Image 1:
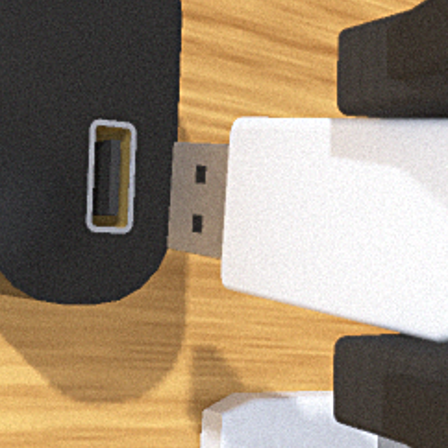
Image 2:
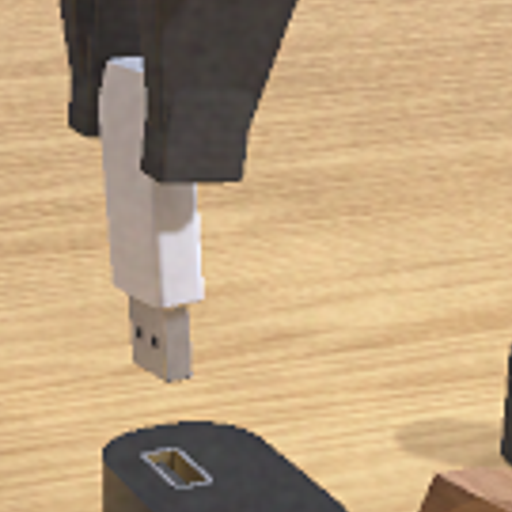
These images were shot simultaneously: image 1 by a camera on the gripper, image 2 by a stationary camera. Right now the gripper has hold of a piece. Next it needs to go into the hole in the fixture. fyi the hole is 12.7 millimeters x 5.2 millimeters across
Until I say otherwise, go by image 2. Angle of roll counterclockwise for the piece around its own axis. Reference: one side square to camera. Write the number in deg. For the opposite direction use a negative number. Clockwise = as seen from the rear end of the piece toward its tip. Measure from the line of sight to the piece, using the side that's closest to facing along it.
+25
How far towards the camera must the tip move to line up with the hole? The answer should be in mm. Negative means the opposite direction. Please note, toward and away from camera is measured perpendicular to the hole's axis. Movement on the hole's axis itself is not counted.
+1.9
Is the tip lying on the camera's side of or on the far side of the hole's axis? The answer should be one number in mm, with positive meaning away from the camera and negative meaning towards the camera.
+1.9
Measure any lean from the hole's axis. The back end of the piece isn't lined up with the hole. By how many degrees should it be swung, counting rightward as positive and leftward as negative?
+4°
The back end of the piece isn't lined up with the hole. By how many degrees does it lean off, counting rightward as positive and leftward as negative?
-4°
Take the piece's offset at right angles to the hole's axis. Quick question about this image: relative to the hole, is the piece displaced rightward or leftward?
It's displaced leftward.
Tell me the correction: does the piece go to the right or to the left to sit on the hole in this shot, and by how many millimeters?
To the right, 2.2 millimeters
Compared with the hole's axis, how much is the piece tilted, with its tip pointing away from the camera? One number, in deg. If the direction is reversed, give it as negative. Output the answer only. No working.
-4
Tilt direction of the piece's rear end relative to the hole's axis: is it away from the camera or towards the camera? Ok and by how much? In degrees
4° away
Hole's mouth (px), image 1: [111, 176]
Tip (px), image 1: [185, 195]
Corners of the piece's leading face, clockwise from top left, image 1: [172, 141], [205, 143], [198, 248], [165, 248]
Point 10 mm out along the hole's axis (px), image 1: [153, 173]
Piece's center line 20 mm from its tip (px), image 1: [305, 210]
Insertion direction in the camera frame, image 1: [-0.54, 0.00, 0.84]
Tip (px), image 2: [162, 370]
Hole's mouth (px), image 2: [176, 467]
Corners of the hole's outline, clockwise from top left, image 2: [144, 455], [174, 449], [209, 480], [178, 486]
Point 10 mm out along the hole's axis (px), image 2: [176, 408]
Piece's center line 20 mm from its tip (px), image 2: [153, 241]
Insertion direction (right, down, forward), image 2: [-0.01, 0.86, 0.51]
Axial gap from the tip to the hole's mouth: 15.3 mm
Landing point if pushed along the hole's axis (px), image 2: [162, 462]
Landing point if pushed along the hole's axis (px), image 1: [118, 198]
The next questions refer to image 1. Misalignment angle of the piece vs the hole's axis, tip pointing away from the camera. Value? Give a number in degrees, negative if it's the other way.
-1
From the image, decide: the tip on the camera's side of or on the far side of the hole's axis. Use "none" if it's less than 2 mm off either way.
none
